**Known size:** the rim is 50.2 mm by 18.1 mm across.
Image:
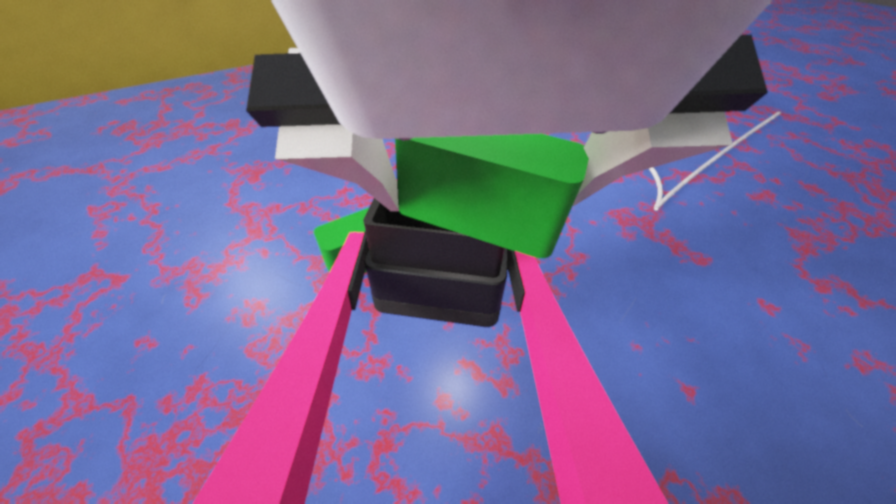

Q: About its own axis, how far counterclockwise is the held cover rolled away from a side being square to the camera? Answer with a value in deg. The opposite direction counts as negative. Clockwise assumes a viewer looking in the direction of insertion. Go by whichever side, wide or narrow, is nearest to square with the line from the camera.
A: -12

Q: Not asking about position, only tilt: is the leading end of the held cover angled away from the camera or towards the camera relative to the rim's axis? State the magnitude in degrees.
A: 1 deg away

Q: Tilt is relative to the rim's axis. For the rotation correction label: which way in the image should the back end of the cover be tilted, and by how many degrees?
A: Left, 3°

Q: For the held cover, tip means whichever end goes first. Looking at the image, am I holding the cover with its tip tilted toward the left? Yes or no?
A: Yes

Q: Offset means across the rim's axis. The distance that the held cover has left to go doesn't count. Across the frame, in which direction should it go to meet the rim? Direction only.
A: left

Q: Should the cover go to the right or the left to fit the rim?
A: It should go to the left.

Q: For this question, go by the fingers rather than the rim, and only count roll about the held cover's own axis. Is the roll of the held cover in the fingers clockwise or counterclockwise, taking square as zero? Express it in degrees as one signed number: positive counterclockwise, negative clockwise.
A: -22

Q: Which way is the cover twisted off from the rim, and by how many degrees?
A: Clockwise, 13°

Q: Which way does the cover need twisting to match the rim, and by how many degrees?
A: Counterclockwise, 13°

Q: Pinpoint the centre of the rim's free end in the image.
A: (437,215)

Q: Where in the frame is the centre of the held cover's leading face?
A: (478,216)

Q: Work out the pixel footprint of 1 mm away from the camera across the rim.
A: 1.8

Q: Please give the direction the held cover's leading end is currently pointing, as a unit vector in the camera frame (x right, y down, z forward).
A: [-0.07, 0.68, 0.73]

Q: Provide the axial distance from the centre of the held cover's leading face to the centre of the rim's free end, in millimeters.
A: 2

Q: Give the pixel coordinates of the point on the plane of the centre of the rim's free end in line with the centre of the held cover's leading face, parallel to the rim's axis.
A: (477,221)
